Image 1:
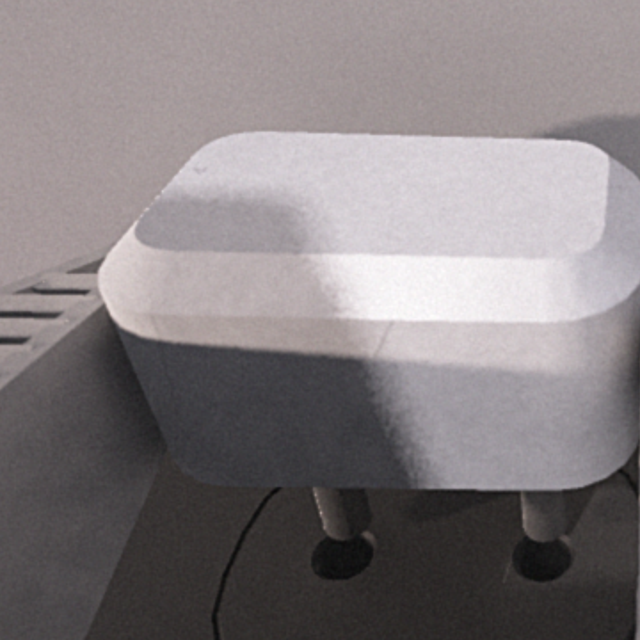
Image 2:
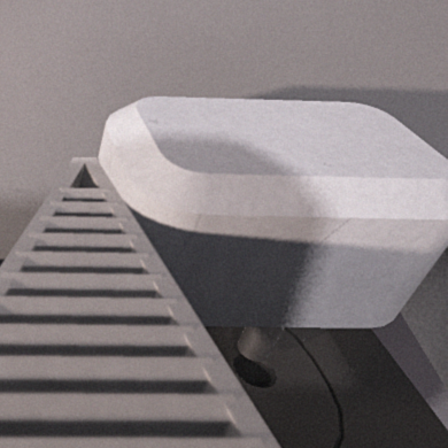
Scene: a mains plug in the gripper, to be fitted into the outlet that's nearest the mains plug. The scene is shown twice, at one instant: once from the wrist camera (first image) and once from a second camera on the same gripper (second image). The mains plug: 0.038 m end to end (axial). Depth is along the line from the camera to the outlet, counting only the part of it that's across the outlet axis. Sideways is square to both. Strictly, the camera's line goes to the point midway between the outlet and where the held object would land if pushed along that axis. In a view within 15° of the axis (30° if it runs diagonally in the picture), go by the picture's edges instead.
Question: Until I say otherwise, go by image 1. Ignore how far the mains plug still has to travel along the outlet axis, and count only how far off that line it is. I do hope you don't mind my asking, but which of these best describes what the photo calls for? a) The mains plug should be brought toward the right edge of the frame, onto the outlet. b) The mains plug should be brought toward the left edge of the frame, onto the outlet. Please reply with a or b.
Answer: b

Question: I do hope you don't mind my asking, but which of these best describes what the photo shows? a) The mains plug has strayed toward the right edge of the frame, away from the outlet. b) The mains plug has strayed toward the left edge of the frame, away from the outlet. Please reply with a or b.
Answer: a

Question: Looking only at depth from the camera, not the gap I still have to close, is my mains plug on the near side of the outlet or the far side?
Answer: It's on the far side.

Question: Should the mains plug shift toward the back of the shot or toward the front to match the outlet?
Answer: Toward the front

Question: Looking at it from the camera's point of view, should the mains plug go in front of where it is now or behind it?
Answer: front
